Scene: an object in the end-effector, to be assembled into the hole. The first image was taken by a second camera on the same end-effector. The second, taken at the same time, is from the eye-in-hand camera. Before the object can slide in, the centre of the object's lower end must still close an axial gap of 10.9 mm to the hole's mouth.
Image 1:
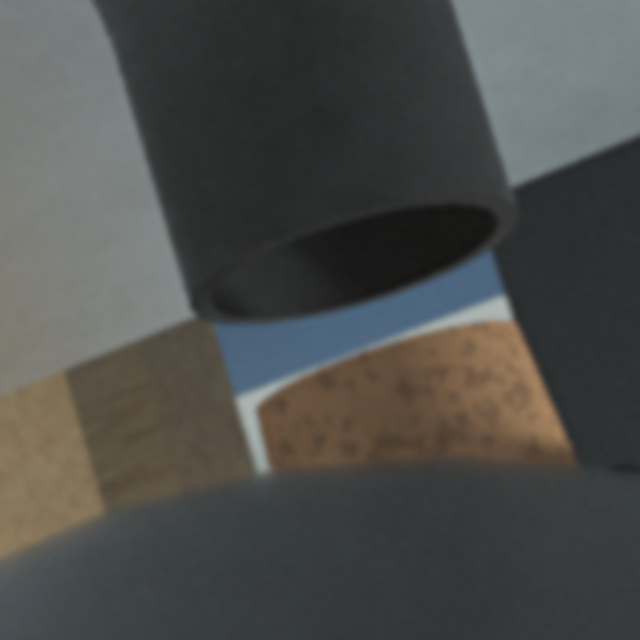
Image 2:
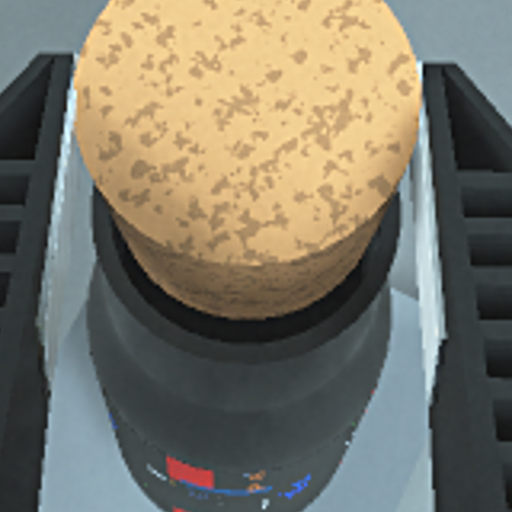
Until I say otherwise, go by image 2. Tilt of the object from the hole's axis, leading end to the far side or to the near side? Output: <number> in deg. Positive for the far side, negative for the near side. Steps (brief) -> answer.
Leading end at (248, 189)
20 mm back along its center line: (247, 116)
If it were straight, that would be at (252, 119)
The difference has a component of 2.9 px to the far side
At about 10.77 px/mm, that's 2.9 / 10.77 = 0.3 mm
Its back end leans asin(0.3 / 20) = 1° that way, so its leading end points to the near side
Answer: -1
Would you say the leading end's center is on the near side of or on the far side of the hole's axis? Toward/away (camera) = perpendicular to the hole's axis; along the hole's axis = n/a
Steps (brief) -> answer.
Image 2: leading end at (248, 189), hole at (246, 208)
Image 1: leading end at (387, 370), hole at (356, 265)
Let g be the gap along the axis, d the offset away from image 2's camera, and s the offset to the right in image 2
s ≈ 0.0 mm
In image 2 it looks 1.8 mm out along the axis: 0.29 g + 0.96 d = 1.8
In image 1 it looks 10.2 mm out along the axis: 0.97 g + 0.26 d + 0.03 s = 10.2
Solving: g = 10.9 mm, d = -1.4 mm
Answer: near side
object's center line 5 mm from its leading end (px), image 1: (403, 420)
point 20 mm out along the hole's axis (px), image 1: (417, 463)
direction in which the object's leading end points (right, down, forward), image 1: [-0.32, -0.95, 0.05]
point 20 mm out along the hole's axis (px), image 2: (250, 145)
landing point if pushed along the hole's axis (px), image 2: (245, 221)
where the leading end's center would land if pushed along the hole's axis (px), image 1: (353, 262)
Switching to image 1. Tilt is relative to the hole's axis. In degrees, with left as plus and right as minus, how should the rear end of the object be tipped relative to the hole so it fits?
+2°
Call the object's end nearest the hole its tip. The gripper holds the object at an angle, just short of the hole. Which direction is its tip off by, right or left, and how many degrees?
Left, 2 degrees
